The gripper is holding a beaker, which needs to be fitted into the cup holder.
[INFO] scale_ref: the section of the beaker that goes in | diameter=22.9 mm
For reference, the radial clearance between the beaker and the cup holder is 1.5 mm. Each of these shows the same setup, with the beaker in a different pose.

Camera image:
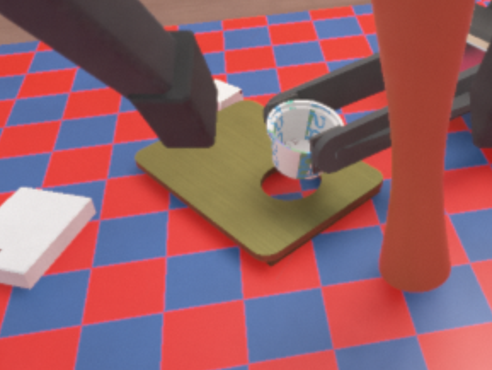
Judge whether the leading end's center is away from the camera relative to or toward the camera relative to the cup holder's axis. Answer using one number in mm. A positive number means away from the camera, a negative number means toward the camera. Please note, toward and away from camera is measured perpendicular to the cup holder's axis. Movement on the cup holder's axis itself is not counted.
-1.8

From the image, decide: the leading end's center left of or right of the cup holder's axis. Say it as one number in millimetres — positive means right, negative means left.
4.8
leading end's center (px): [300, 158]
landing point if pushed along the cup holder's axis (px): [302, 181]

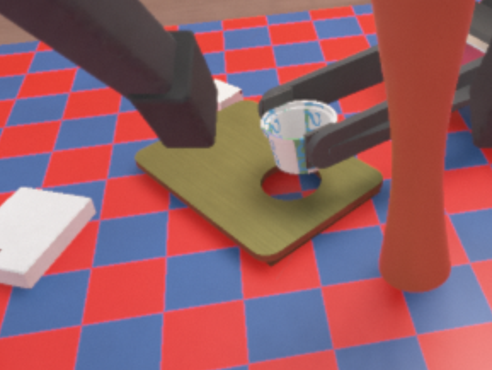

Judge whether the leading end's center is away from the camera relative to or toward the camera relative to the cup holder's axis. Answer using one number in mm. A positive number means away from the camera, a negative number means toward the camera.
0.8

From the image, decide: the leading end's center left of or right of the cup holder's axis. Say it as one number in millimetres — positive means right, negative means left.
6.0
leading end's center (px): [303, 157]
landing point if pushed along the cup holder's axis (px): [305, 177]

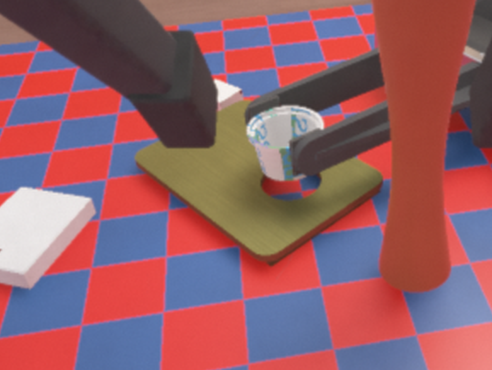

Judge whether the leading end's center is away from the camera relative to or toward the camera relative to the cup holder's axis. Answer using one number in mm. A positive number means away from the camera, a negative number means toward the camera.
0.0

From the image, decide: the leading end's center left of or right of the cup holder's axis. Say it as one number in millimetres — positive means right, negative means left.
0.0
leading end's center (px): [289, 163]
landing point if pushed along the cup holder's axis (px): [291, 180]

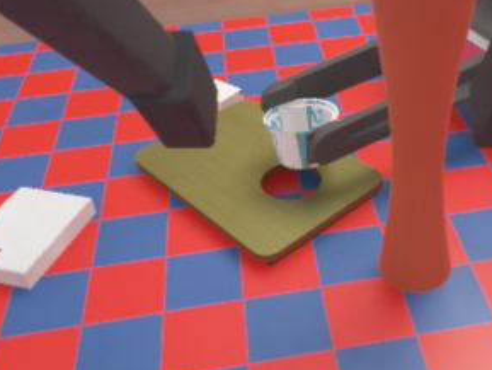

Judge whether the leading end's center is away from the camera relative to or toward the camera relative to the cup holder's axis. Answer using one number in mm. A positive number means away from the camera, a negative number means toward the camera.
3.8

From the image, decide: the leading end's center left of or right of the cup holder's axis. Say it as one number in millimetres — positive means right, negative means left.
7.4
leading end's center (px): [306, 154]
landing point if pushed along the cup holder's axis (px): [307, 173]

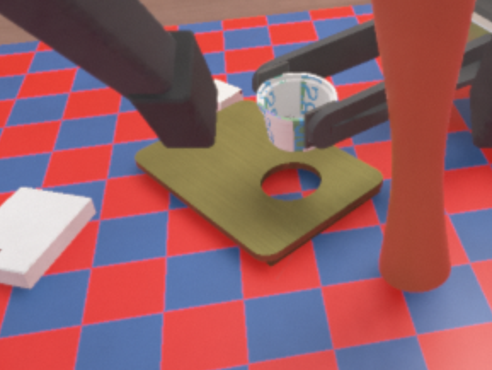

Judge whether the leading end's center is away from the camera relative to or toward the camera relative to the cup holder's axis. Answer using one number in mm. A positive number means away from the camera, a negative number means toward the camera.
-2.1

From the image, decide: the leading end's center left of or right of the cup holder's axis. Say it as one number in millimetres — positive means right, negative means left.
4.5
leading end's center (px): [297, 133]
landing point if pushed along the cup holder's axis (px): [302, 182]

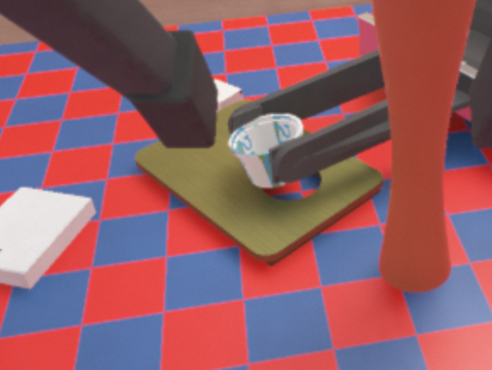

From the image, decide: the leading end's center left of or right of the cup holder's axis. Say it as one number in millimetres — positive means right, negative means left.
-5.2
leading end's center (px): [277, 170]
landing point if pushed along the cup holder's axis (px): [278, 181]

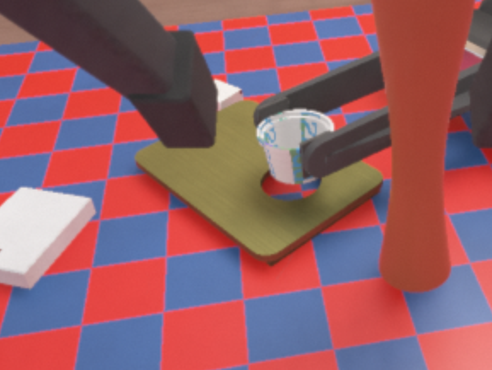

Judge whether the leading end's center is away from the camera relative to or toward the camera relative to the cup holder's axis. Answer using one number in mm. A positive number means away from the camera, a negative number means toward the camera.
-3.9

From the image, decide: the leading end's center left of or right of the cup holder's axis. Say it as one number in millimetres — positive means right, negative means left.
3.7
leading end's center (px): [298, 167]
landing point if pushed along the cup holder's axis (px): [300, 185]

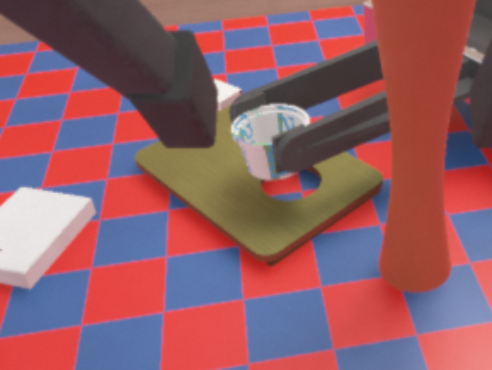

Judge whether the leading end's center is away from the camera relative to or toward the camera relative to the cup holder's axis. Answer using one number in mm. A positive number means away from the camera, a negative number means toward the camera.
-5.6

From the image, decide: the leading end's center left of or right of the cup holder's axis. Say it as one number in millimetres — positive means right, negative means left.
-5.1
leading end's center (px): [276, 163]
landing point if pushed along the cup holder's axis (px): [279, 190]
